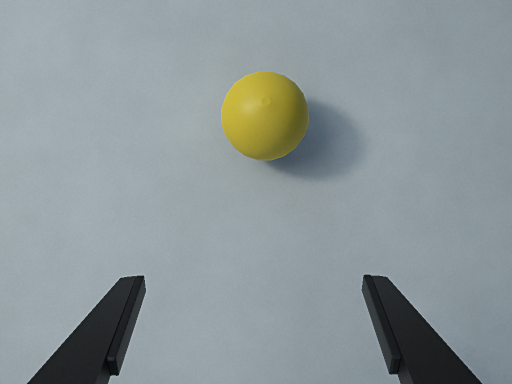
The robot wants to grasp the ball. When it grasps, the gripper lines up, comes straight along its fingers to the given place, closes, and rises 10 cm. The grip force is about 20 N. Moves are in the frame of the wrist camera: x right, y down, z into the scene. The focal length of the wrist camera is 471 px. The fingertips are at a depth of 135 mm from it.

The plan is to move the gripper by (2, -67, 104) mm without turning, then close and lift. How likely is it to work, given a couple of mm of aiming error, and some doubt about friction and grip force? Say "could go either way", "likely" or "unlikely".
likely

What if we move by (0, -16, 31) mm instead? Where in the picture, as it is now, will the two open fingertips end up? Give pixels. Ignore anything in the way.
(166, 218) and (342, 218)

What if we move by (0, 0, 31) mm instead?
(166, 265) and (342, 265)

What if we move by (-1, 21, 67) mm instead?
(180, 301) and (324, 300)

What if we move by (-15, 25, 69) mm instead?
(148, 310) and (292, 309)

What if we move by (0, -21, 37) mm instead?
(169, 206) and (339, 206)

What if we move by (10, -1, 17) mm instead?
(189, 268) and (381, 268)
